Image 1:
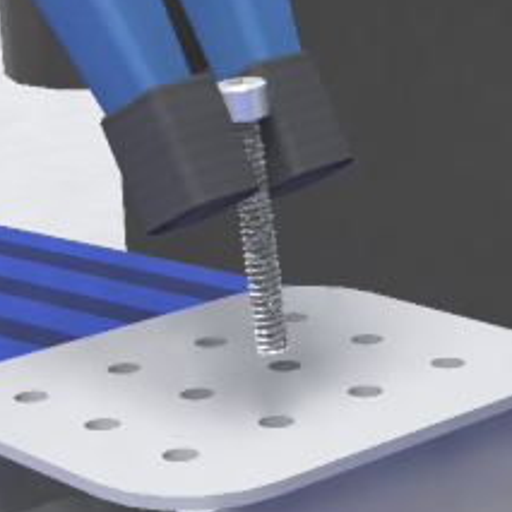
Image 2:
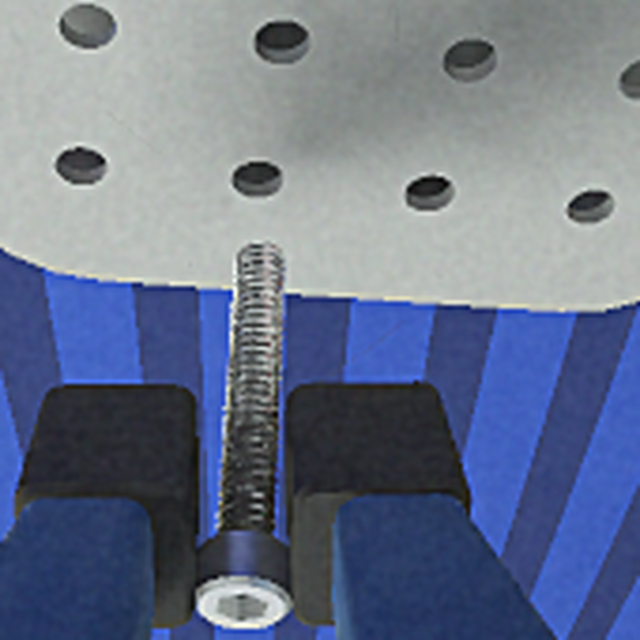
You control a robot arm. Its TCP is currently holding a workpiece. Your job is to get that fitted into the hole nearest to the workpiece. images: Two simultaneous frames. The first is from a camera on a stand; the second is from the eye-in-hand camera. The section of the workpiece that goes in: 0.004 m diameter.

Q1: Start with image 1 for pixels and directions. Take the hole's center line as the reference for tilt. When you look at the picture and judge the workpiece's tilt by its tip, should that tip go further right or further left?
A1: The tip should go further left.
